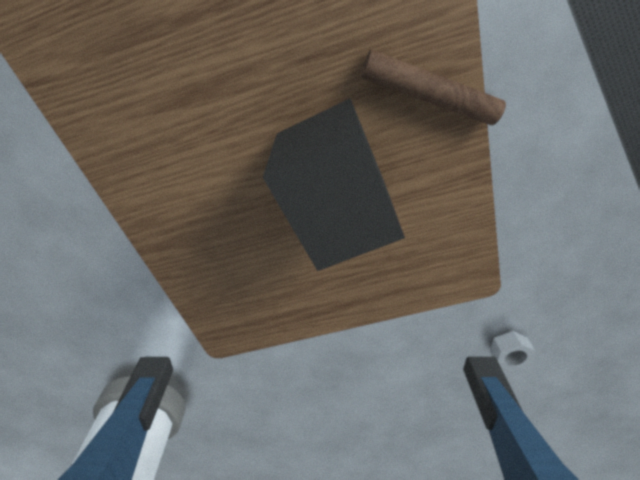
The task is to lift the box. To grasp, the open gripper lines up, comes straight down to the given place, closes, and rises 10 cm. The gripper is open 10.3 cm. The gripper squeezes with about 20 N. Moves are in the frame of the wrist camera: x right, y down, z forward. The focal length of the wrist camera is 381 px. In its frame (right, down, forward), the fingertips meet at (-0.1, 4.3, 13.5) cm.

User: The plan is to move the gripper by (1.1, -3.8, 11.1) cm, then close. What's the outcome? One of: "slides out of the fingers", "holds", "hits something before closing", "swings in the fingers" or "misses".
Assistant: slides out of the fingers

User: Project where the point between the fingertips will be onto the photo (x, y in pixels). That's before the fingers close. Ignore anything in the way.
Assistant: (336, 248)
